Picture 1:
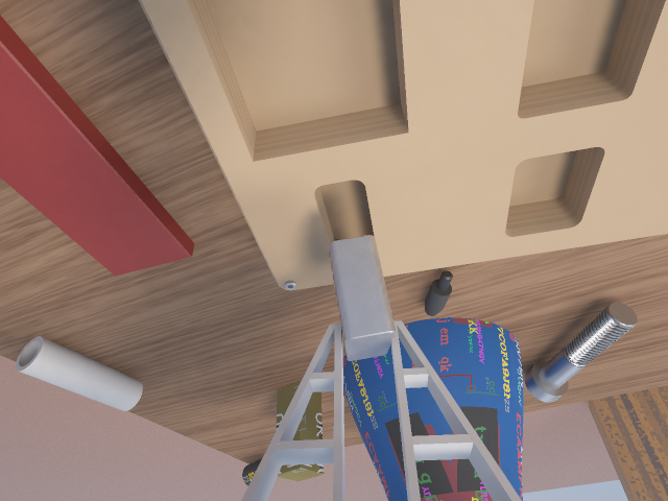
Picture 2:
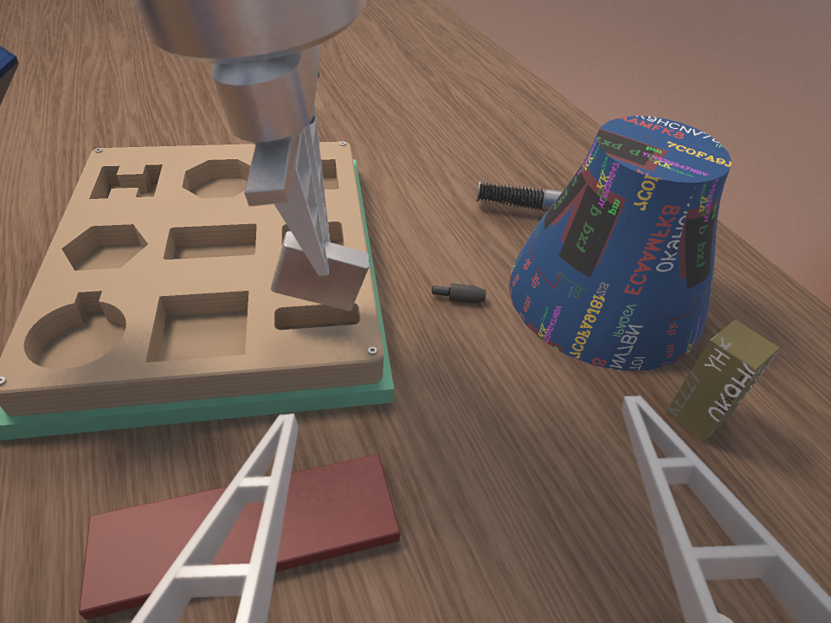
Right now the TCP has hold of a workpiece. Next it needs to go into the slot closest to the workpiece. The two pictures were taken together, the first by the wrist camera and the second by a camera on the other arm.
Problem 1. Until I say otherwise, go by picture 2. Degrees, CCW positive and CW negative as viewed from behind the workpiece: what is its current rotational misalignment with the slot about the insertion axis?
-6°
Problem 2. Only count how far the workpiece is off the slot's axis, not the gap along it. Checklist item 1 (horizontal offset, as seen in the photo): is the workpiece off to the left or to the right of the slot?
Left
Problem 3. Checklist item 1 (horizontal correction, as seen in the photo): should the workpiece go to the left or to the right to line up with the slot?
Right
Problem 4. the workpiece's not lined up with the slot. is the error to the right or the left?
to the left
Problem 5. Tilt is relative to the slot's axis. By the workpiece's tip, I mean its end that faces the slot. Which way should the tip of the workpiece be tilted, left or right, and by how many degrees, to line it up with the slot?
Right, 19 degrees
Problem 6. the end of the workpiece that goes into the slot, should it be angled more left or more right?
right
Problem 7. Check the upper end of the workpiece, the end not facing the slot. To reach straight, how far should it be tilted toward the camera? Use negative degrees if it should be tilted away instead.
3°
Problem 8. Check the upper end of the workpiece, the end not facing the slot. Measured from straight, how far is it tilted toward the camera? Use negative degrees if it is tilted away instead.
-3°
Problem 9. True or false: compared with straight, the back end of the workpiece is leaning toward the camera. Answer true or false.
false
